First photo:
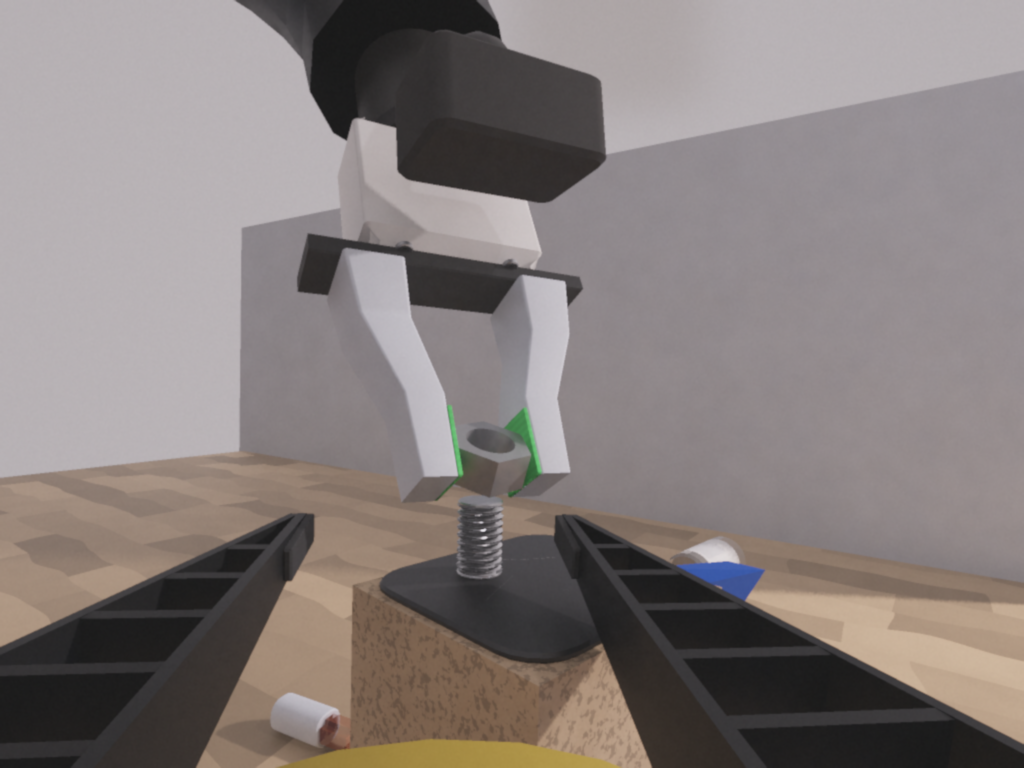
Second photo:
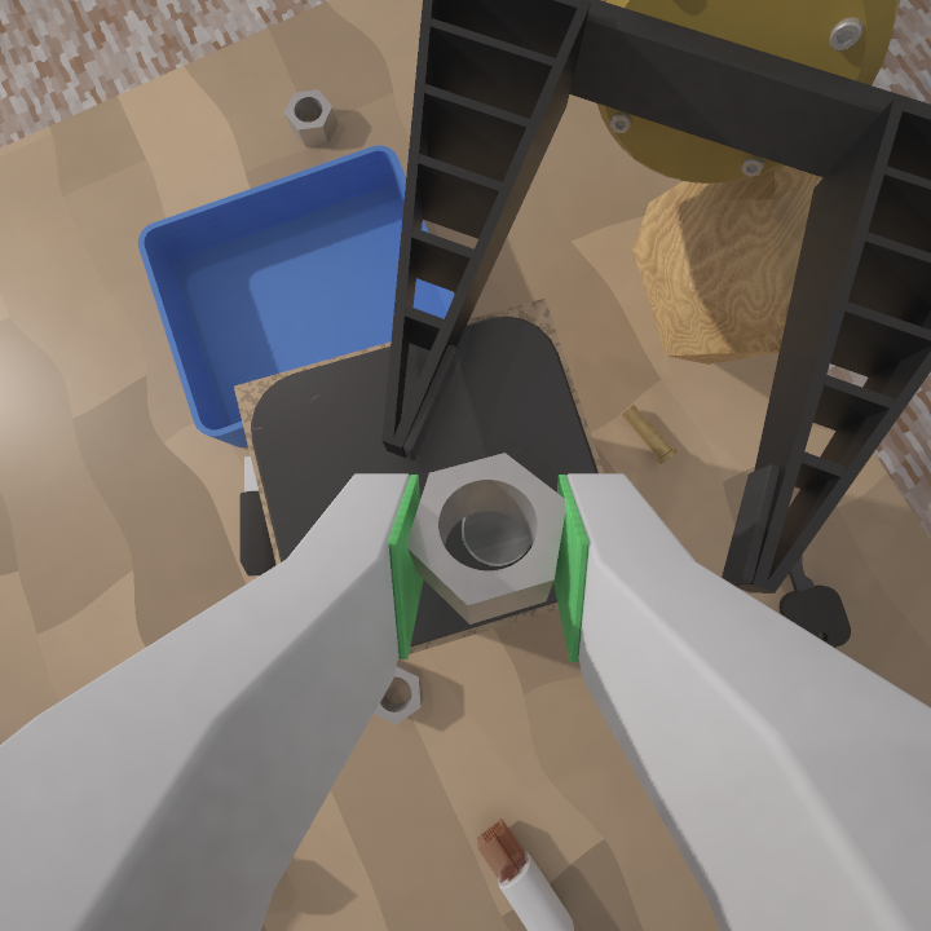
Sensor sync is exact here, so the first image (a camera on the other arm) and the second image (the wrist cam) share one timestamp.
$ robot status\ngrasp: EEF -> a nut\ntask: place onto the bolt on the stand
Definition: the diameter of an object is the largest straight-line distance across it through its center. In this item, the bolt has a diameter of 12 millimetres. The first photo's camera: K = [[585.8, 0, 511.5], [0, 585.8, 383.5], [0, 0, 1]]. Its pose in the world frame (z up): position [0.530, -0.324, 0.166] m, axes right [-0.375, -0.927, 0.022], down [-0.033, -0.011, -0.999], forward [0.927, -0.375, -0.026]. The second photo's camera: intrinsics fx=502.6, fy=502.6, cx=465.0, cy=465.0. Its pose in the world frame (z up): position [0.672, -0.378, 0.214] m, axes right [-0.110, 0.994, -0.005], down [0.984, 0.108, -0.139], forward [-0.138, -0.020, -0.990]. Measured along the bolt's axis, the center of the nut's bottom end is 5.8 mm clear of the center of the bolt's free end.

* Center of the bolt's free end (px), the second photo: (497, 529)

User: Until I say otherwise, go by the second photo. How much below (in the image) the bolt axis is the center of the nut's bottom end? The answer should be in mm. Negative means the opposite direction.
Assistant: 3.2
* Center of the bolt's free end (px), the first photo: (480, 499)
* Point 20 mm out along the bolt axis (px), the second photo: (507, 527)
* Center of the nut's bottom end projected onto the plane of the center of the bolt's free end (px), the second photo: (486, 549)
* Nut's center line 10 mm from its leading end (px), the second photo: (487, 523)
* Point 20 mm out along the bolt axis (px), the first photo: (482, 421)
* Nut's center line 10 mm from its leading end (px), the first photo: (490, 441)
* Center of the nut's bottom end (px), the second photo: (487, 550)
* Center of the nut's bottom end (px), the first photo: (482, 474)

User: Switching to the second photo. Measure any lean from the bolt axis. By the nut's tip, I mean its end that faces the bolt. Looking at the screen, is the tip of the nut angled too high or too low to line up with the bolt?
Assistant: Too low

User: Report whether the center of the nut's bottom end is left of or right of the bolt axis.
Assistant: Left

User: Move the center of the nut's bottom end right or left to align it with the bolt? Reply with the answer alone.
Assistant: Right
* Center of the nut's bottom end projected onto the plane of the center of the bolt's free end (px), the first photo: (481, 496)

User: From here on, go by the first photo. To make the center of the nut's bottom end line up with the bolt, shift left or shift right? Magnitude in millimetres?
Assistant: 0.2 mm left
